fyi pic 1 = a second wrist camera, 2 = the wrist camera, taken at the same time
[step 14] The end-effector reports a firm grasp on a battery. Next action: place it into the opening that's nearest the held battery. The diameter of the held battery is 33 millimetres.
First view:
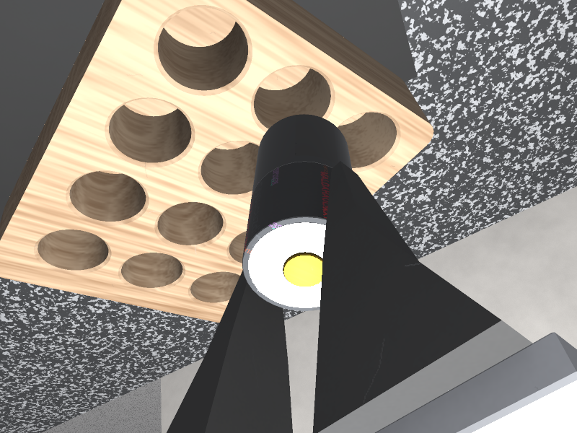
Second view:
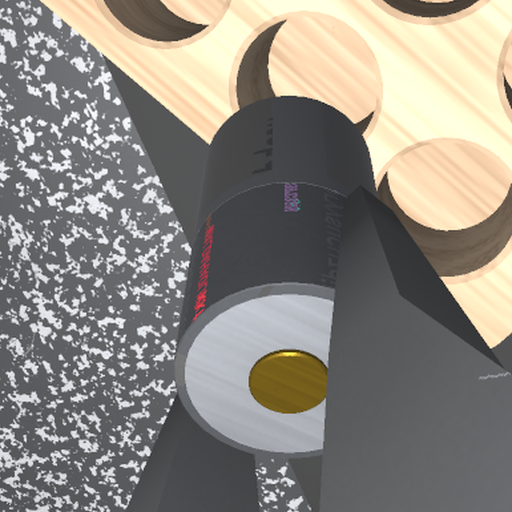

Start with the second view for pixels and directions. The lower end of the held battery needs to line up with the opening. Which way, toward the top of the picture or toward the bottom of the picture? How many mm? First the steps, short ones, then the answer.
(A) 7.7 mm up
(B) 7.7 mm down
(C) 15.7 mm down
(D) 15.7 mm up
Leading end at (288, 172), opening at (304, 92)
Gap along the axis ≈ 43.1 mm
Pushed straight in, it lands at (323, 125)
Its miss has a component of 31.8 px toward the bottom of the picture
Scale that way ≈ 4.15 px/mm
Offset = 31.8 / 4.15 = 7.7 mm
So: A
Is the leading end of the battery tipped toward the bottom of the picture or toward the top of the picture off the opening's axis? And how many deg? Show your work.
Leading end at (288, 172)
50 mm back along its center line: (289, 330)
If it were straight, that would be at (220, 263)
The difference has a component of 66.6 px toward the bottom of the picture
At about 6.13 px/mm, that's 66.6 / 6.13 = 10.9 mm
Its back end leans asin(10.9 / 50) = 13° that way, so its leading end points toward the top of the picture
So: 13° up
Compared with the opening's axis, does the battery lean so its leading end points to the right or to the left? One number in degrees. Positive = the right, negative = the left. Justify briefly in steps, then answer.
Leading end at (288, 172)
50 mm back along its center line: (289, 330)
If it were straight, that would be at (220, 263)
The difference has a component of 64.8 px to the right
At about 6.55 px/mm, that's 64.8 / 6.55 = 9.9 mm
Its back end leans asin(9.9 / 50) = 11° that way, so its leading end points to the left
So: -11
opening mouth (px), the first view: (293, 104)
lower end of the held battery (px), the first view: (303, 156)
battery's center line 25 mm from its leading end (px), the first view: (303, 193)
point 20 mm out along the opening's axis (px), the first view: (302, 132)
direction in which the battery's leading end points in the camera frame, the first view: [0.02, -0.58, 0.81]
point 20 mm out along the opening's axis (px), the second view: (287, 109)
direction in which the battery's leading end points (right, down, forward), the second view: [0.02, -0.58, 0.81]
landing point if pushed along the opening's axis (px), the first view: (282, 90)
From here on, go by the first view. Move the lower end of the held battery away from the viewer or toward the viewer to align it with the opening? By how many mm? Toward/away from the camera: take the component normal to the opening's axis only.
8.6 mm away
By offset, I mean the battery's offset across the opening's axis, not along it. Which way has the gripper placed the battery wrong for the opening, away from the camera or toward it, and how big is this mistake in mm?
Toward the camera, 8.6 mm.
